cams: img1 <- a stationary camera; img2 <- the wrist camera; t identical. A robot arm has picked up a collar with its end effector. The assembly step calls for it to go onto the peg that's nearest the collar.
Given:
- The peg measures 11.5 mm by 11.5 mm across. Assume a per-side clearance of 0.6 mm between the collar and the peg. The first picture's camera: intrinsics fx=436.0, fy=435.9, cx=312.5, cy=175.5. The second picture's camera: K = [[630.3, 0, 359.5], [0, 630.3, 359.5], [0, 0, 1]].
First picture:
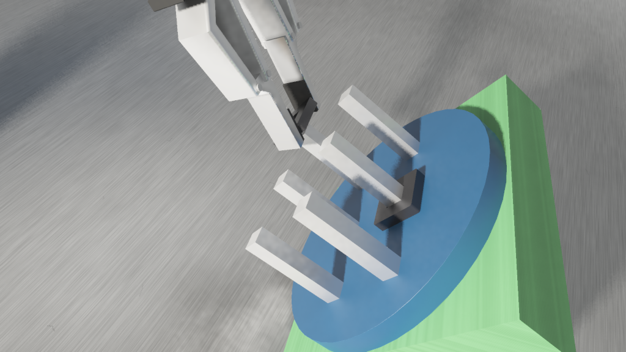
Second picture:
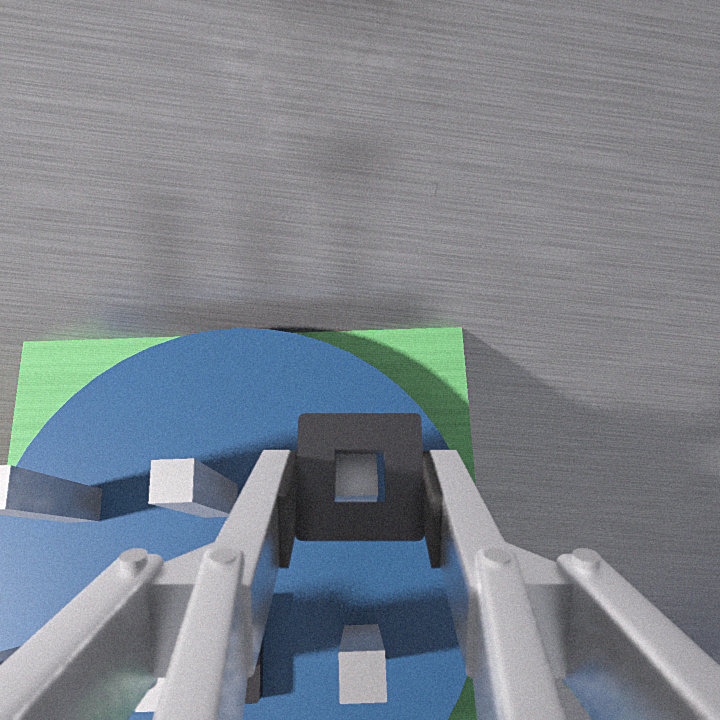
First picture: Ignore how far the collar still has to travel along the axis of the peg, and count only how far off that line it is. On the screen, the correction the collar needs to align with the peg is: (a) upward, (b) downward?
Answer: (b) downward

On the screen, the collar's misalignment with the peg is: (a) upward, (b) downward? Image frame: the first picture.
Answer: (a) upward

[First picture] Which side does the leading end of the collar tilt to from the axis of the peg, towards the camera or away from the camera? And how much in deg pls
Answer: away, 1 degree

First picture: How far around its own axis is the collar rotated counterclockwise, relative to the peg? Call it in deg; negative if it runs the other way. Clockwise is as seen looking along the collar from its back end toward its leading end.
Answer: -2
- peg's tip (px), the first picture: (302, 132)
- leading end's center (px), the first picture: (299, 126)
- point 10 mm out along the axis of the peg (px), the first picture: (291, 124)
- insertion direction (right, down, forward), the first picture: [0.76, 0.58, 0.28]
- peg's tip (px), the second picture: (355, 474)
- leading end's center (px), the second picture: (360, 478)
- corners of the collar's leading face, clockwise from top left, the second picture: (301, 418), (419, 418), (422, 541), (298, 541)
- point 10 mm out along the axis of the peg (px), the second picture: (355, 469)
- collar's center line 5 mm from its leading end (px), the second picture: (359, 476)
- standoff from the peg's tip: 4.4 mm
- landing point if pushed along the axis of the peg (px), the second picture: (360, 480)
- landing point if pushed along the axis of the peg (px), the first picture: (304, 130)
